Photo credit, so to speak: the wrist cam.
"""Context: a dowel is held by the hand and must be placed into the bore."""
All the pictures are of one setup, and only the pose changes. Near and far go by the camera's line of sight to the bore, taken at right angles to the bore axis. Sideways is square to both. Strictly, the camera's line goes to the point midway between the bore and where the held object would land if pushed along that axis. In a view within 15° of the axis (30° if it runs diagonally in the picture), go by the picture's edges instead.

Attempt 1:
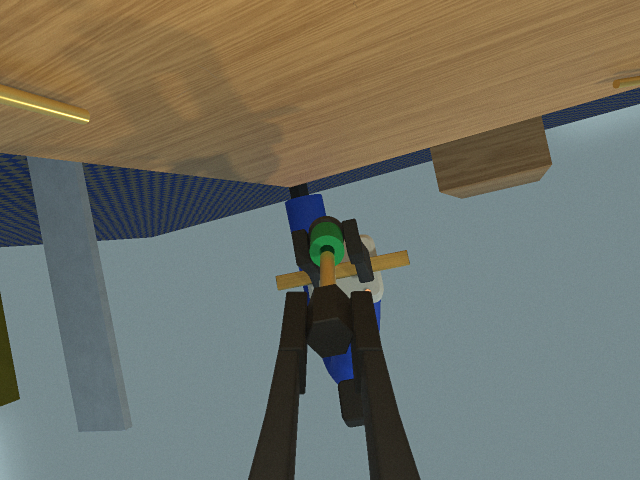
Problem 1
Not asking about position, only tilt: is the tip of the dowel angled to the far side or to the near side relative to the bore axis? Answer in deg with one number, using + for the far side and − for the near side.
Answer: 0
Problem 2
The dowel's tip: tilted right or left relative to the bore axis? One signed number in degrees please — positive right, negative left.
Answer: 0
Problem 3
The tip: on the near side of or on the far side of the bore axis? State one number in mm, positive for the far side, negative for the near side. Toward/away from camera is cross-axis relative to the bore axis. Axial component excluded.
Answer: 0.0
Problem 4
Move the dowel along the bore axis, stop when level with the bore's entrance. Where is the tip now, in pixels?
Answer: [327, 251]
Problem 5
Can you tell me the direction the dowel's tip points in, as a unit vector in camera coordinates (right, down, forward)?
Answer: [0.00, -0.35, 0.94]

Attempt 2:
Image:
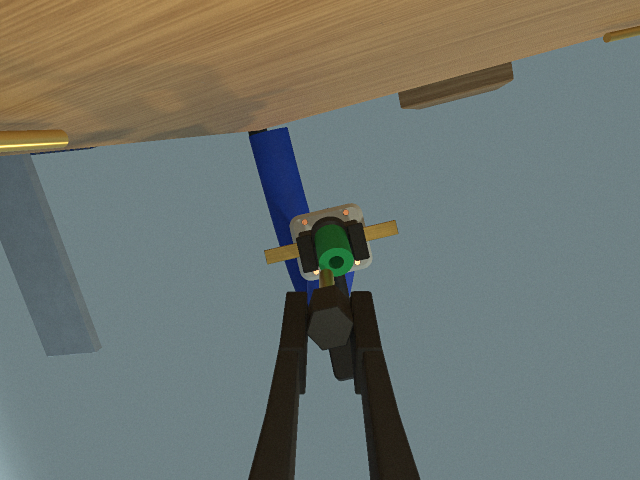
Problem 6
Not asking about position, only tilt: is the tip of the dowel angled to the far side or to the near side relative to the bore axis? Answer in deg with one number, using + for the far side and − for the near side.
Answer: 24
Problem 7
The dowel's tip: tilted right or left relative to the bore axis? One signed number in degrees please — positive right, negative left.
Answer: 1
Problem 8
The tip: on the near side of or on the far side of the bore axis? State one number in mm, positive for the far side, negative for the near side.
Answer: 3.4
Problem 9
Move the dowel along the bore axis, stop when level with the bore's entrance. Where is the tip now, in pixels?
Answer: [325, 270]
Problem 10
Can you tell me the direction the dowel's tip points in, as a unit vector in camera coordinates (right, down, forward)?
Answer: [0.00, -0.17, 0.99]

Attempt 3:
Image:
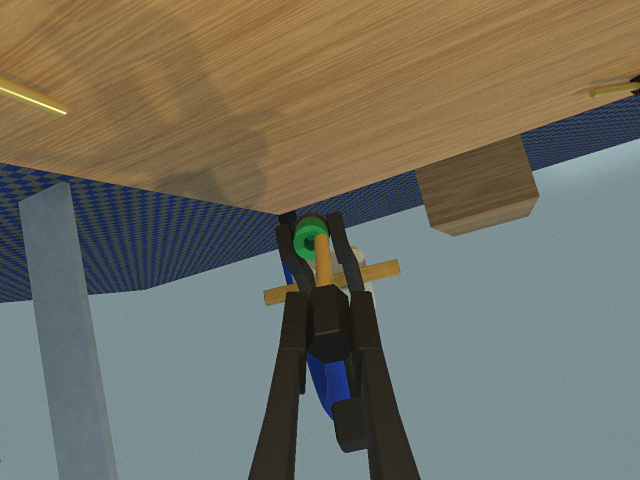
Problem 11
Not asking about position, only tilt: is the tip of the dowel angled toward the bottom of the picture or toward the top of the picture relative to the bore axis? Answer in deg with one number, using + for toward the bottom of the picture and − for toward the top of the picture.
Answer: -17
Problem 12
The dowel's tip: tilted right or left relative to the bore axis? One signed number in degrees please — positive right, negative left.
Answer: -2
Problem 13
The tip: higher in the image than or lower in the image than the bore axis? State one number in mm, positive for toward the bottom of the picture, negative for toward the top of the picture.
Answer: -2.3
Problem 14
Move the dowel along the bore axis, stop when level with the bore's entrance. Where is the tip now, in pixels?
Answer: [321, 238]
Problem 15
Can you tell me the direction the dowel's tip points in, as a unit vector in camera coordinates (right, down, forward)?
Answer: [-0.05, -0.52, 0.86]

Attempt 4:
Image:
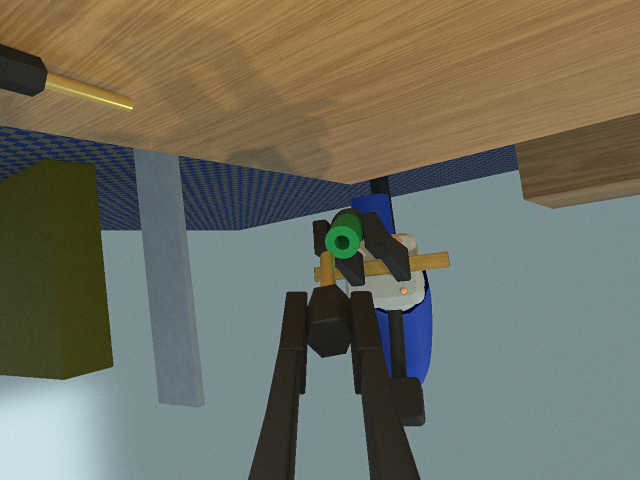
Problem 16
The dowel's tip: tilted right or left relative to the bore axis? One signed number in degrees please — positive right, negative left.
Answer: -11
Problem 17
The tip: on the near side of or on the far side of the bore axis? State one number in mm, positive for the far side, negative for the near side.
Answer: 5.9
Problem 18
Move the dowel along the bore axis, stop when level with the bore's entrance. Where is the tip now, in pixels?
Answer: [331, 249]
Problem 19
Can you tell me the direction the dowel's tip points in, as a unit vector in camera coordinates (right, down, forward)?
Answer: [0.00, -0.35, 0.94]
